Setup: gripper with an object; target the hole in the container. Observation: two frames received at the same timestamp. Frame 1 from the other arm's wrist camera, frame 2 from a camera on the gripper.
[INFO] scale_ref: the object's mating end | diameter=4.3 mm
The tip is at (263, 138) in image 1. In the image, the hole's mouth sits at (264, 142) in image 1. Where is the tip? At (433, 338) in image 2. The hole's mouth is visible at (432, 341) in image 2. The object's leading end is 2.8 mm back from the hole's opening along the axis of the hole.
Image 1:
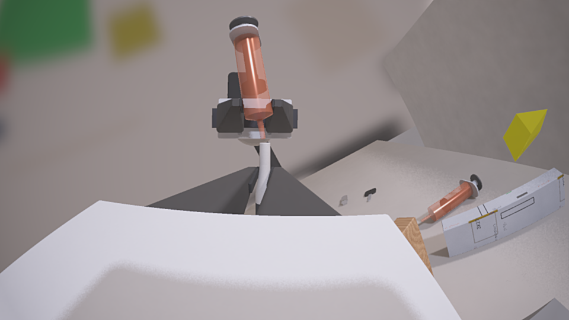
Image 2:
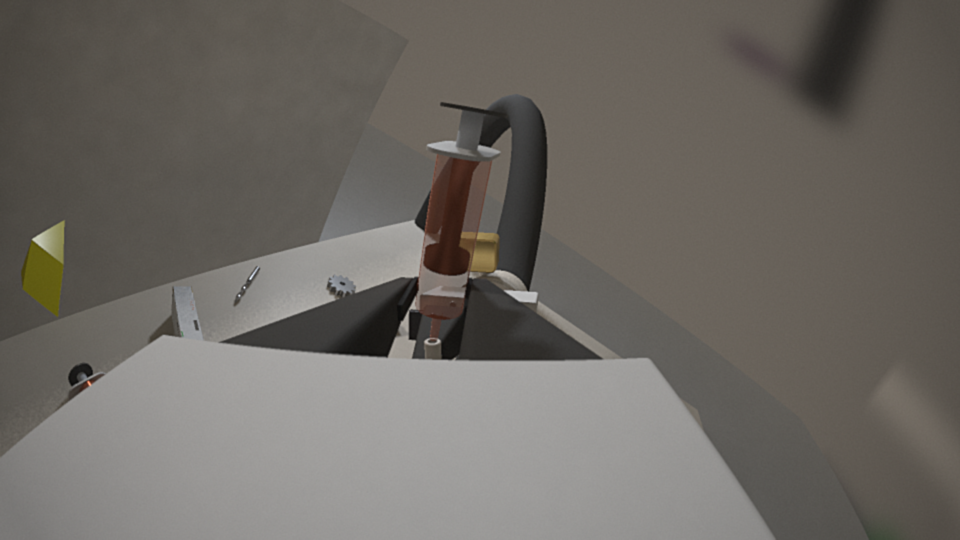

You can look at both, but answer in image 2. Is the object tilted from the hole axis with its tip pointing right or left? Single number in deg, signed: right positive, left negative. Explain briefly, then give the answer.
Tip at (433, 338)
50 mm back along its center line: (451, 231)
If it were straight, that would be at (430, 225)
The difference has a component of 20.3 px right
At about 2.55 px/mm, that's 20.3 / 2.55 = 8.0 mm
Its back end leans asin(8.0 / 50) = 9° that way, so its tip points left
=> -9

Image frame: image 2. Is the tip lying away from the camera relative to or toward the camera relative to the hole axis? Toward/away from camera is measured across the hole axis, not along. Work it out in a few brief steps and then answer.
Image 2: tip at (433, 338), hole at (432, 341)
Image 1: tip at (263, 138), hole at (264, 142)
Let g be the gap along the axis, d the offset away from image 2's camera, and s the offset to the right in image 2
s ≈ 0.6 mm
In image 2 it looks 1.0 mm out along the axis: 0.89 g + 0.45 d = 1.0
In image 1 it looks 2.8 mm out along the axis: 1.0 g = 2.8
Solving: g = 2.8 mm, d = -3.3 mm
=> Toward

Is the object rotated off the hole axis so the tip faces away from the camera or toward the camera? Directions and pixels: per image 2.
Away

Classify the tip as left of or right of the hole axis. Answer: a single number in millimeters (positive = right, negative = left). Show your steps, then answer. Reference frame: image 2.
Tip at (433, 338), hole at (432, 341)
Gap along the axis ≈ 2.8 mm
Pushed straight in, it lands at (433, 344)
Its miss has a component of 1.3 px right
Scale that way ≈ 2.24 px/mm
Offset = 1.3 / 2.24 = 0.6 mm
=> 0.6

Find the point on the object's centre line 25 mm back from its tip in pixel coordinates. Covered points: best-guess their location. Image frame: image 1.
(257, 104)

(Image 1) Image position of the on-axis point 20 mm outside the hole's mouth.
(265, 113)

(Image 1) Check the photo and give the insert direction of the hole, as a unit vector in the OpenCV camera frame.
[-0.01, 1.00, 0.08]

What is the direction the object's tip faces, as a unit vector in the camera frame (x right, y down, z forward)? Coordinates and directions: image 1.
[0.19, 0.98, -0.03]

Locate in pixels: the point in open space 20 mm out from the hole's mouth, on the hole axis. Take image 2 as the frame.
(430, 299)

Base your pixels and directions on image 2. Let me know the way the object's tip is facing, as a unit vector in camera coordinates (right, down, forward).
[-0.19, 0.89, 0.41]

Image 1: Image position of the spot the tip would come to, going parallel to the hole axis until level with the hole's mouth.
(263, 142)

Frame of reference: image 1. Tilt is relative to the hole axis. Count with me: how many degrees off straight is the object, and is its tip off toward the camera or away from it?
7 degrees, toward the camera.

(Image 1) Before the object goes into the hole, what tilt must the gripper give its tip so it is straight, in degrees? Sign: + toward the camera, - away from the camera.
-7°
